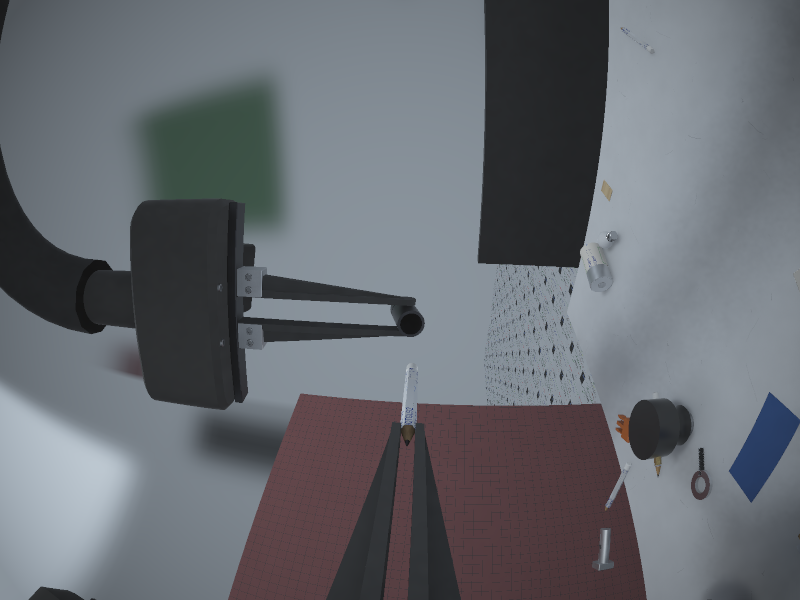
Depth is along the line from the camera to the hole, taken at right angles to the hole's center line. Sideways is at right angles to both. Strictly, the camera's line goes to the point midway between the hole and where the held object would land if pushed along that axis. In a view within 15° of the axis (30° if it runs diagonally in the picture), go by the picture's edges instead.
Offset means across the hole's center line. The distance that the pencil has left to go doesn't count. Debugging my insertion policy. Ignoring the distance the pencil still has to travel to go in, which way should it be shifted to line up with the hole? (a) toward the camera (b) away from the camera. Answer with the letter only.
a
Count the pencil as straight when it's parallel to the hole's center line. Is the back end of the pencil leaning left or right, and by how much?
Left, 9°
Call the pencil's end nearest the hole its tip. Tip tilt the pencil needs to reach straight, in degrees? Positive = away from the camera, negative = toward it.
-8°
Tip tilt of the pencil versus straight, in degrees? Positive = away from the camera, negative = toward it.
+8°
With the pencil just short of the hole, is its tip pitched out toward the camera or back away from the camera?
Back away from the camera
